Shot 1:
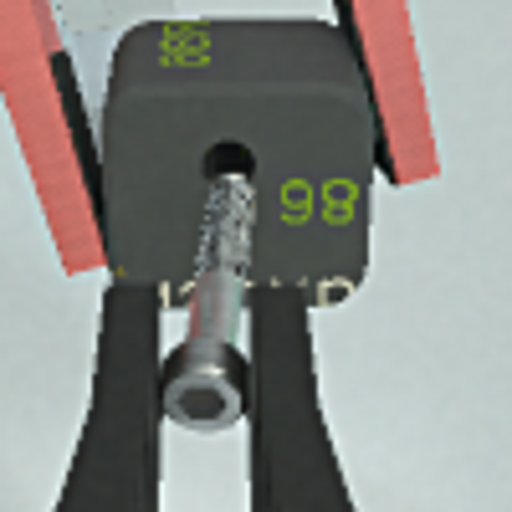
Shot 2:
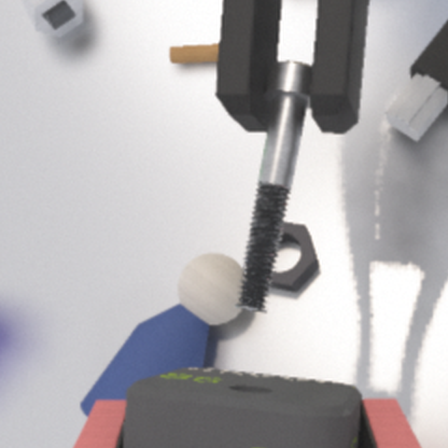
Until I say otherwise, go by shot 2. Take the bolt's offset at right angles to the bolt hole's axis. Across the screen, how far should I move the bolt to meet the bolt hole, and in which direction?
1 mm to the right
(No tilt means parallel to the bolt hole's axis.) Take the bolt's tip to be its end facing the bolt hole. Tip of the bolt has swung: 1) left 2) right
1
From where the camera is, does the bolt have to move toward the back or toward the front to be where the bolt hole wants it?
back
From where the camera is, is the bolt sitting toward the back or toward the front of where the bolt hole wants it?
front
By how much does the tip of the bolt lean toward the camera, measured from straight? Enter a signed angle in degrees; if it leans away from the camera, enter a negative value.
2°
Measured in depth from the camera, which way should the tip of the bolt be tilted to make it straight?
Away from the camera
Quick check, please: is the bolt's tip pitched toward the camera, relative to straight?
Yes
